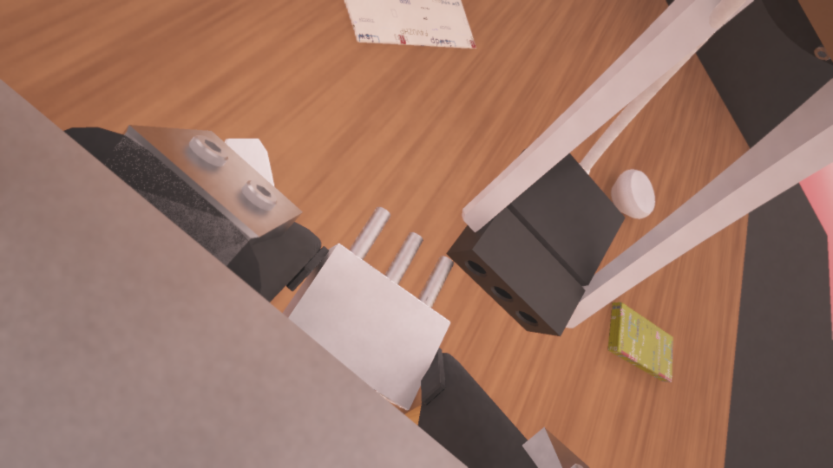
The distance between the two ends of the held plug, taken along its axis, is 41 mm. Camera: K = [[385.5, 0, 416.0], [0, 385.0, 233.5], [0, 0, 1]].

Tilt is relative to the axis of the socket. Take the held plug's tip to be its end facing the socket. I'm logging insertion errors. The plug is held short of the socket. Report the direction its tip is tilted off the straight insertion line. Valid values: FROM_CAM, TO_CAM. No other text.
FROM_CAM
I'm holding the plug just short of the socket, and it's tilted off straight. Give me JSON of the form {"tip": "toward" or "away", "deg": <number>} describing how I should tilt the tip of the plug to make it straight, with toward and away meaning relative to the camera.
{"tip": "toward", "deg": 2.1}
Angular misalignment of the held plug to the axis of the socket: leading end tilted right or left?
left
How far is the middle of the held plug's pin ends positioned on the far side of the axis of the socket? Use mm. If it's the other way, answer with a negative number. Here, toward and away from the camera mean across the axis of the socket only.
-10
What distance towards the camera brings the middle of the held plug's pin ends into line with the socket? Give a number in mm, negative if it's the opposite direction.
-10
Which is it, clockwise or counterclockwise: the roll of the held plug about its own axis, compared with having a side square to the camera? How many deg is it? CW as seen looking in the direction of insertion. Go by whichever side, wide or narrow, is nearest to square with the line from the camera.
18.1 deg clockwise
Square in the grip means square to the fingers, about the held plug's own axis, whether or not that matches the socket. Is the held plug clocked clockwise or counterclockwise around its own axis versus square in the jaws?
clockwise
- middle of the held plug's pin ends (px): (416, 237)
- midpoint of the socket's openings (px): (501, 294)
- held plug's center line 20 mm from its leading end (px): (381, 296)
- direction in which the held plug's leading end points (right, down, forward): [0.46, -0.79, 0.41]
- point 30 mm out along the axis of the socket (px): (447, 378)
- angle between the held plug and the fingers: 54.7 deg
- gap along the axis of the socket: 5 mm
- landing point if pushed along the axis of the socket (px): (425, 224)
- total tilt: 8.5 deg
